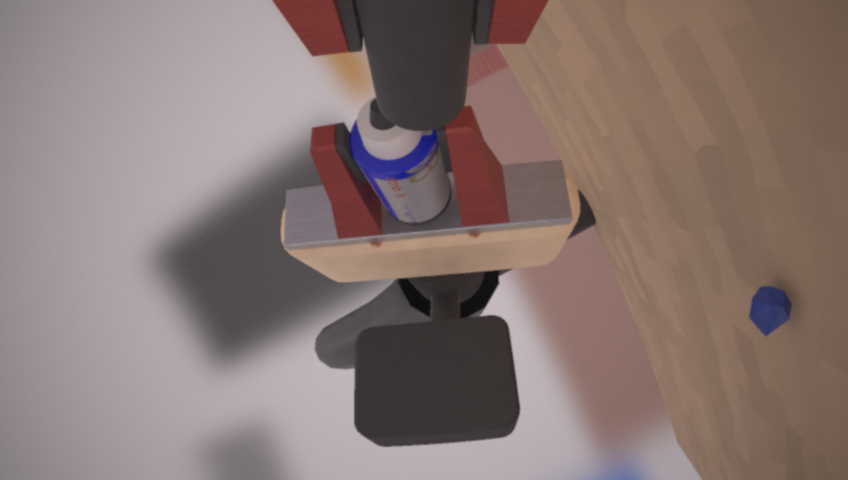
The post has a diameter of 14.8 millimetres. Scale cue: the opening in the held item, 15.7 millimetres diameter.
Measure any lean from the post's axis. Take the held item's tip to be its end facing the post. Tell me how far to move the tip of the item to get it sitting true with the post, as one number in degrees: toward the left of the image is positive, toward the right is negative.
-6.6°
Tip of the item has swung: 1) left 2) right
1
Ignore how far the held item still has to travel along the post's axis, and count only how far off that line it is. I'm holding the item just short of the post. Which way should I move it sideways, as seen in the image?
Left.
